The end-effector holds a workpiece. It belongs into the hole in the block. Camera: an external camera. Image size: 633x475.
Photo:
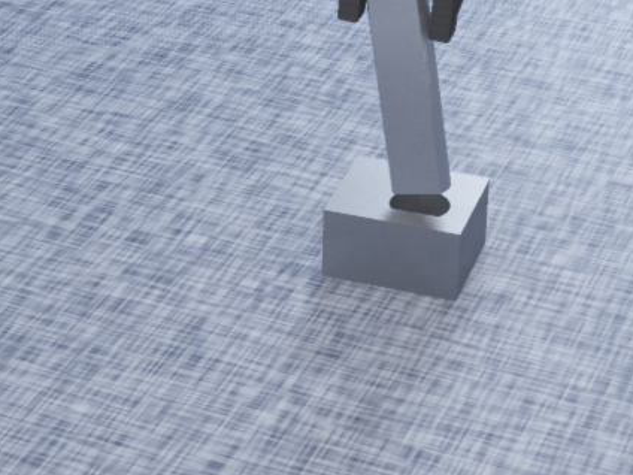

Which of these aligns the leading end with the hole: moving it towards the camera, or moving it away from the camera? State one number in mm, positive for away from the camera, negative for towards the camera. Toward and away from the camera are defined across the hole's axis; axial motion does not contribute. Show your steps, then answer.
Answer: Leading end at (421, 186), hole at (419, 204)
Gap along the axis ≈ 5.1 mm
Pushed straight in, it lands at (420, 204)
Its miss has a component of 0.1 px towards the camera
Scale that way ≈ 1.97 px/mm
Offset = 0.1 / 1.97 = 0.1 mm
=> 0.1

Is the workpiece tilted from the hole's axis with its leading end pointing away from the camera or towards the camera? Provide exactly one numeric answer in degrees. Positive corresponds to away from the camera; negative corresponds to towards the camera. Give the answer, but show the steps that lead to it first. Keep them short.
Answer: If it were straight, the workpiece would be seen about 60° from end-on
It's seen about 67° from end-on
Its top leans 67 - 60 = 7° away from the camera, so its leading end points towards the camera
=> -7

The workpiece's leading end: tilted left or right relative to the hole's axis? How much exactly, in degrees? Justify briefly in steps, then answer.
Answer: Leading end at (421, 186)
30 mm back along its center line: (407, 76)
If it were straight, that would be at (426, 81)
The difference has a component of 19.5 px left
At about 4.04 px/mm, that's 19.5 / 4.04 = 4.8 mm
Its top leans asin(4.8 / 30) = 9° that way, so its leading end points right
=> Right, 9°
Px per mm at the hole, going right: 3.9
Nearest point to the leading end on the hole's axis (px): (420, 186)
